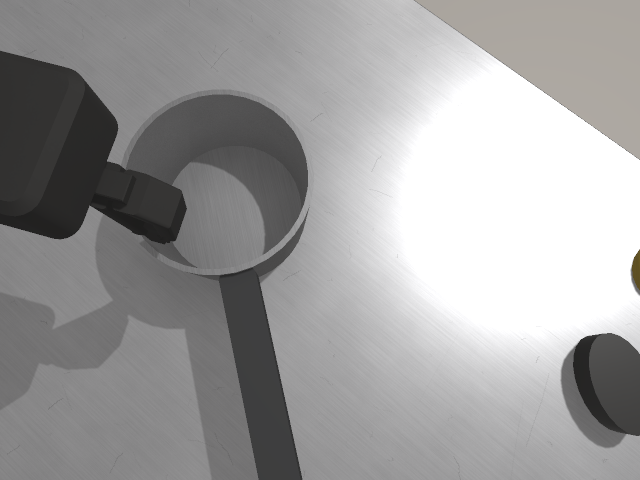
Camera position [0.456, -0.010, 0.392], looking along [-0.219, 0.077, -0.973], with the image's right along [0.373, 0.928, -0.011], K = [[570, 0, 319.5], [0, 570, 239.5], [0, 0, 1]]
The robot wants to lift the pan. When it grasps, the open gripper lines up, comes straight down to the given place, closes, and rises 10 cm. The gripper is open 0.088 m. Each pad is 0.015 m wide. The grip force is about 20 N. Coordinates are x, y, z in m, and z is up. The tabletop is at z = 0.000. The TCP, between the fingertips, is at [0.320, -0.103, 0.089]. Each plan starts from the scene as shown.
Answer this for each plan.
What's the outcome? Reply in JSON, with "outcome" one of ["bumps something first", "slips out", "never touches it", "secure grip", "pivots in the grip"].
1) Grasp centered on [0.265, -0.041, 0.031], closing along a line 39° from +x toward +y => {"outcome": "pivots in the grip"}
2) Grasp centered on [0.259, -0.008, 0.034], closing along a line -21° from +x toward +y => {"outcome": "secure grip"}
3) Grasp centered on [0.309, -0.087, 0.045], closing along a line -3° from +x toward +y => {"outcome": "slips out"}
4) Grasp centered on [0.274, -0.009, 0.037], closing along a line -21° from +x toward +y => {"outcome": "secure grip"}
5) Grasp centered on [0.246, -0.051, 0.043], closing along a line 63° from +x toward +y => {"outcome": "bumps something first"}
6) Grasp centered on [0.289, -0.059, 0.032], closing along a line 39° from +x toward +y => {"outcome": "secure grip"}
